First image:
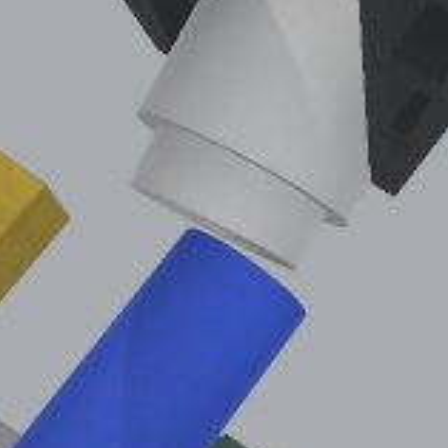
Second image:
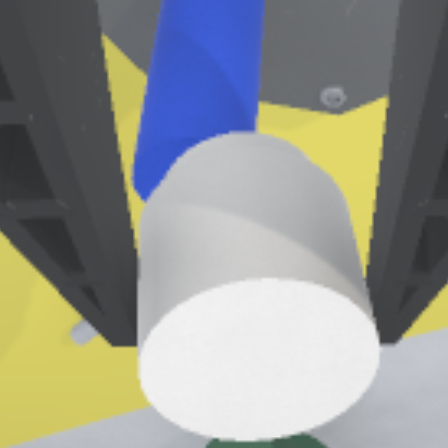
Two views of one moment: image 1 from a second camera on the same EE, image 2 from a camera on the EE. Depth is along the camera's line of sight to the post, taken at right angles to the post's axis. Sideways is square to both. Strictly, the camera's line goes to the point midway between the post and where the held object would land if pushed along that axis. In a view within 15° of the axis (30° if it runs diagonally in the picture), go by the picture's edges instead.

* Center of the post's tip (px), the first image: (246, 273)
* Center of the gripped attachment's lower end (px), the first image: (213, 228)
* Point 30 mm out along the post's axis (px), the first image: (363, 120)
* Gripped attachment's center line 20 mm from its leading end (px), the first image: (276, 111)
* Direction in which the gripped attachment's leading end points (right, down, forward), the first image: [-0.45, 0.89, -0.11]
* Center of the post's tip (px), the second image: (192, 180)
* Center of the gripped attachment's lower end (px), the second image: (240, 197)
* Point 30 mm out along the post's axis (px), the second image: (178, 323)
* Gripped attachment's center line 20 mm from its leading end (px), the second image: (249, 275)
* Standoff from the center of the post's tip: 3 mm
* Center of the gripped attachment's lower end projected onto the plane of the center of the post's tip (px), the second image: (241, 184)
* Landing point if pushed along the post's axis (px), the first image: (200, 244)

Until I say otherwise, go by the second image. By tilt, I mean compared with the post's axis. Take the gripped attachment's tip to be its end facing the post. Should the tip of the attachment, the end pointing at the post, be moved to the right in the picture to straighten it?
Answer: Yes

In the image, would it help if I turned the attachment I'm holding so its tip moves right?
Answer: Yes

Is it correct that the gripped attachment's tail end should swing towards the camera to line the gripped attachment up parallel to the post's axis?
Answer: No

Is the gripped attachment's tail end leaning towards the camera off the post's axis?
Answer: Yes

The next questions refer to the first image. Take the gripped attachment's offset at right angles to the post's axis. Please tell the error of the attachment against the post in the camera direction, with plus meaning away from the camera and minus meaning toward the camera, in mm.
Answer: +3 mm

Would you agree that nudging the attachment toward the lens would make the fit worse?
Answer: No
